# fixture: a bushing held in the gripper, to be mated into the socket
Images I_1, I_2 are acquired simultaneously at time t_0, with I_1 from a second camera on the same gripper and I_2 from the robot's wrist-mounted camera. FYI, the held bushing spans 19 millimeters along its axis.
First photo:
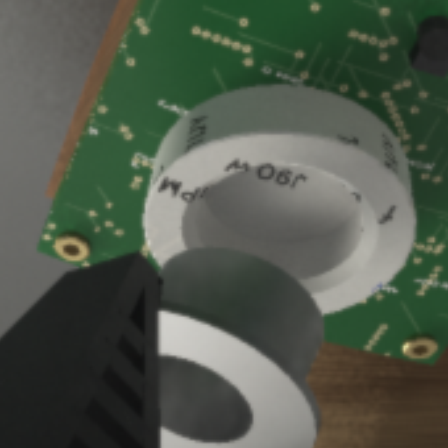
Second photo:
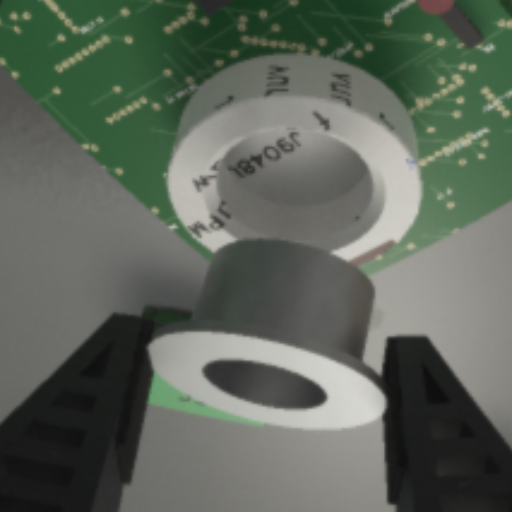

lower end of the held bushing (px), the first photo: [238, 311]
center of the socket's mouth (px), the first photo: [279, 234]
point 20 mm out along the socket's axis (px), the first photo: [275, 325]
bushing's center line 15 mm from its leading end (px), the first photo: [198, 379]
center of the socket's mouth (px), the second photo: [293, 195]
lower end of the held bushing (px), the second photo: [292, 281]
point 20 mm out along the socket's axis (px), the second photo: [288, 280]
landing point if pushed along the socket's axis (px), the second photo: [295, 222]
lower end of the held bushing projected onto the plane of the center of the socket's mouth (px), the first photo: [243, 248]

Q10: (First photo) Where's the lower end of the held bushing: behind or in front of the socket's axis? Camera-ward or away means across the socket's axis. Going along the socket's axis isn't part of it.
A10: behind

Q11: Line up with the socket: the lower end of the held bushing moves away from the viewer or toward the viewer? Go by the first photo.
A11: toward

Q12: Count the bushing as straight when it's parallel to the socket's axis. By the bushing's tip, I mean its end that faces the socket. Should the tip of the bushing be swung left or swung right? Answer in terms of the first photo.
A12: It should be swung left.

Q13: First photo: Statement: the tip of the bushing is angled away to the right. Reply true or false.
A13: true

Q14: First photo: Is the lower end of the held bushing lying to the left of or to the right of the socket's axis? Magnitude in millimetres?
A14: left, 5 mm

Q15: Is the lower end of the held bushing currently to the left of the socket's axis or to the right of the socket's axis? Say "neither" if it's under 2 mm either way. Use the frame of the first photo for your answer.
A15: left

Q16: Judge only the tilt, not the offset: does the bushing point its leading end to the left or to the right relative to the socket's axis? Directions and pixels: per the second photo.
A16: right

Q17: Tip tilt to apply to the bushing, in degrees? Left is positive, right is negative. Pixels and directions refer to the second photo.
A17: +9°
